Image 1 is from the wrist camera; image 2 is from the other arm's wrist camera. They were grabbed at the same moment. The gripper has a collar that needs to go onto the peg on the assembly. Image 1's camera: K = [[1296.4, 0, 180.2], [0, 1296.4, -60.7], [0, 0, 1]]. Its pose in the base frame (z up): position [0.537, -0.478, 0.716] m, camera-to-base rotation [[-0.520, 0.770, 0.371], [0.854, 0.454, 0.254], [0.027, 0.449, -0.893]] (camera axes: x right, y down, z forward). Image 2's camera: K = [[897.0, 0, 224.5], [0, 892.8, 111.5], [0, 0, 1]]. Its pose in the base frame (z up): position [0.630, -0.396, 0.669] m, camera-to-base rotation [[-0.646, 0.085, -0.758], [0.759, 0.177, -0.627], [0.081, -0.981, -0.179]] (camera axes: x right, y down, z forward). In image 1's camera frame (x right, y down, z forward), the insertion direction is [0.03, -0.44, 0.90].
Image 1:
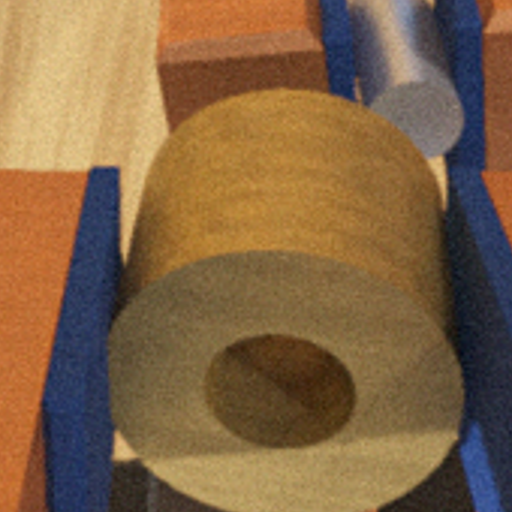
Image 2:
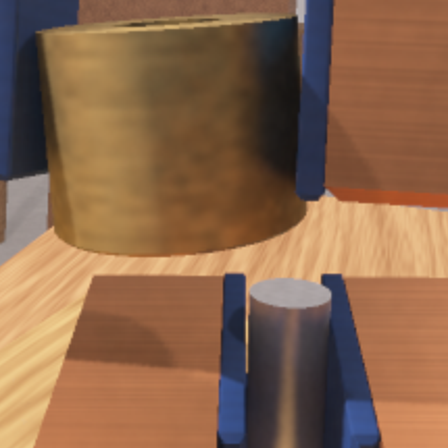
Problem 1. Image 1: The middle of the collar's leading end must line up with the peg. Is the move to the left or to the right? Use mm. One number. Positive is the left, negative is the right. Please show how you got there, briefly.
Leading end at [291, 215], peg at [413, 122]
Gap along the axis ≈ 6.5 mm
Pushed straight on, it lands at [286, 156]
Its miss has a component of 130.8 px to the left
Scale that way ≈ 14.35 px/mm
Offset = 130.8 / 14.35 = 9.1 mm
Answer: -9.1
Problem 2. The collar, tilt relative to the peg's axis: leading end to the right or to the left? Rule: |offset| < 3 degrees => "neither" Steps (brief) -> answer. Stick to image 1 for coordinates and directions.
Leading end at [291, 215]
10 mm back along its center line: [284, 321]
If it were straight, that would be at [299, 322]
The difference has a component of 15.3 px to the left
At about 16.86 px/mm, that's 15.3 / 16.86 = 0.9 mm
Its rear end leans asin(0.9 / 10) = 5° that way, so its leading end points to the right
Answer: Right
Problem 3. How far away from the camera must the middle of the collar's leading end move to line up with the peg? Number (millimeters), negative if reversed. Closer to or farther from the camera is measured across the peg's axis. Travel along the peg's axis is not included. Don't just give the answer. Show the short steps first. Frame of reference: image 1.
Image 1: leading end at [291, 215], peg at [413, 122]
Image 2: leading end at [181, 219], peg at [290, 292]
Let g be the gap along the axis, d the offset away from image 1's camera, and s the offset to the right in image 1
s ≈ -9.1 mm
In image 1 it looks 4.3 mm out along the axis: 0.58 g + 0.81 d + 0.07 s = 4.3
In image 2 it looks 5.2 mm out along the axis: 0.94 g - 0.35 d + 0.04 s = 5.2
Solving: g = 6.5 mm, d = 1.5 mm
Answer: -1.5
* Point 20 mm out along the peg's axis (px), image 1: [462, 327]
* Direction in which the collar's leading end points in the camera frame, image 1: [0.12, -0.44, 0.89]
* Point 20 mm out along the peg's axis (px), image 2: [300, 52]
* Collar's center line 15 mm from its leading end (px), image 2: [167, 31]
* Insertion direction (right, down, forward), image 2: [-0.03, 0.99, 0.17]
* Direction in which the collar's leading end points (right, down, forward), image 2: [0.06, 0.99, 0.15]
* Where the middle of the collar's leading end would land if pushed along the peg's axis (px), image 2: [179, 296]
